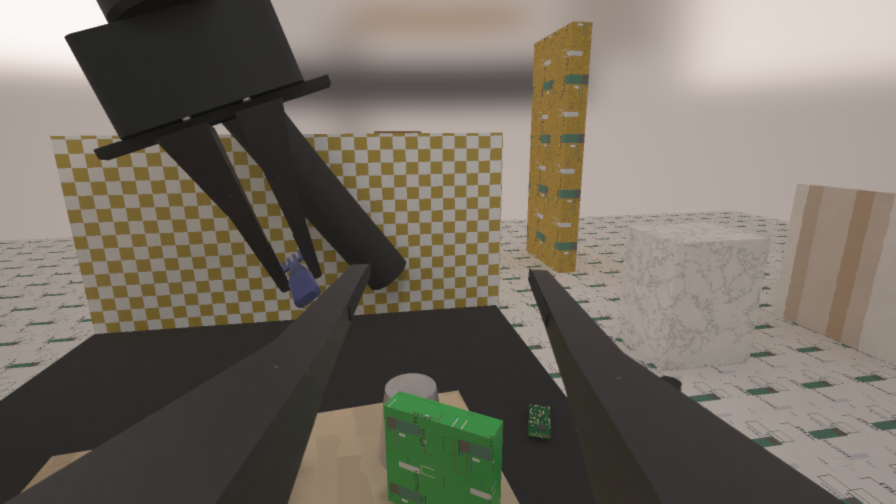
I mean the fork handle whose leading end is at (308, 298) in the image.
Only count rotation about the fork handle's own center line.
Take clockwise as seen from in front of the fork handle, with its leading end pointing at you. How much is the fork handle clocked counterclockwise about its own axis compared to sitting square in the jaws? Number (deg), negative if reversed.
14

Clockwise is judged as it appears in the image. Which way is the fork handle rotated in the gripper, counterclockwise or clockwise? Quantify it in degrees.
14° counterclockwise
